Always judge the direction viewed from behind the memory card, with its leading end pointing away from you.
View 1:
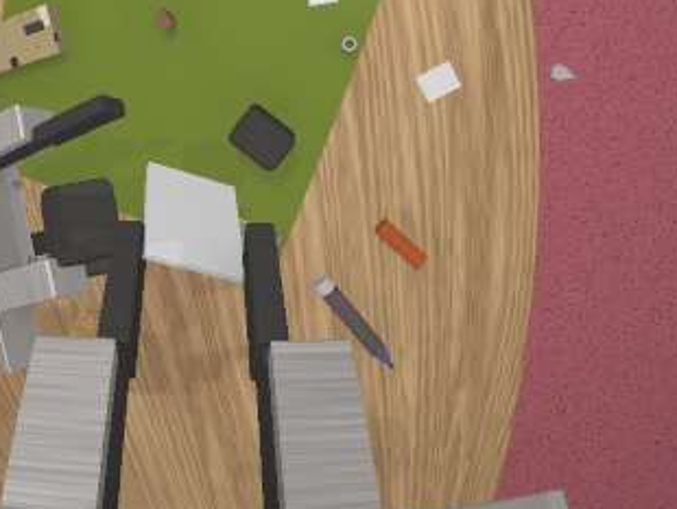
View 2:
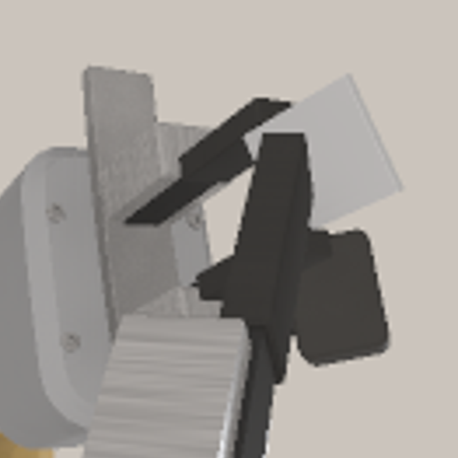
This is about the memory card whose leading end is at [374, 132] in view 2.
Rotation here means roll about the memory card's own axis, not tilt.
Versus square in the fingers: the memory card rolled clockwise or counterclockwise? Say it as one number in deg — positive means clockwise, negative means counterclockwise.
22
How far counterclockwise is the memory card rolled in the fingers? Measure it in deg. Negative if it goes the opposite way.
-22
